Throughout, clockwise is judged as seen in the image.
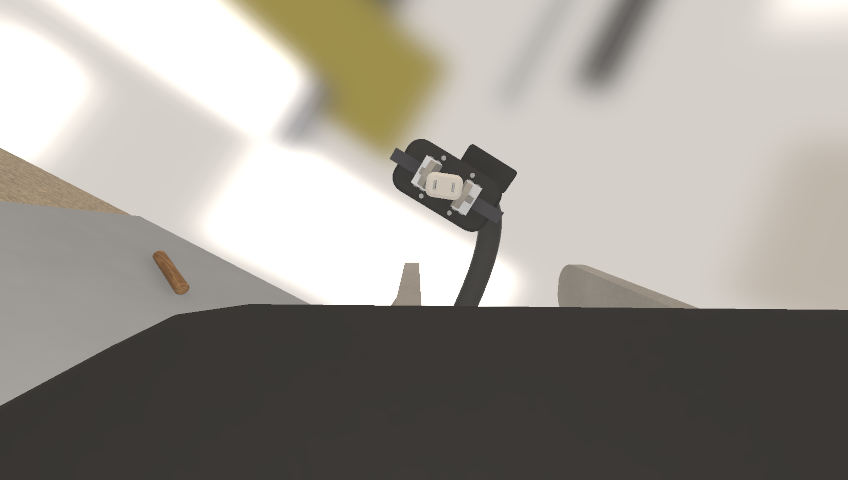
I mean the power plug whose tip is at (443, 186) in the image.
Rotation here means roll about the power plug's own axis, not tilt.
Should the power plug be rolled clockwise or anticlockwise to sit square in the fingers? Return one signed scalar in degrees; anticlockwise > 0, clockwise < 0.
-22
